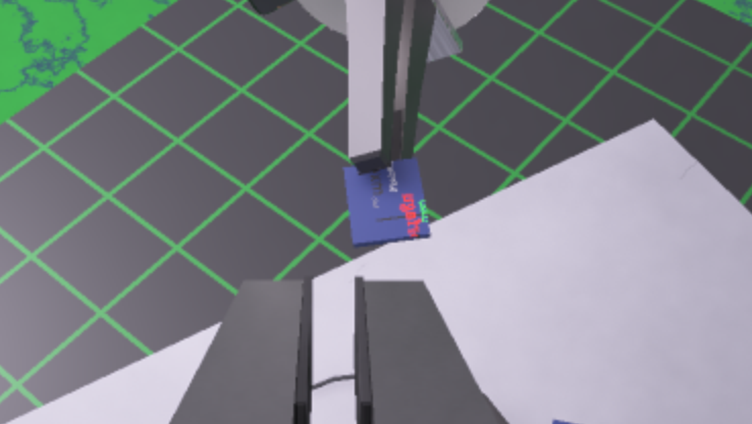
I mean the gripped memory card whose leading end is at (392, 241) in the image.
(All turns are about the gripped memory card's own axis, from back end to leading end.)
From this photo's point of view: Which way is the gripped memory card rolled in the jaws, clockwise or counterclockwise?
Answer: clockwise
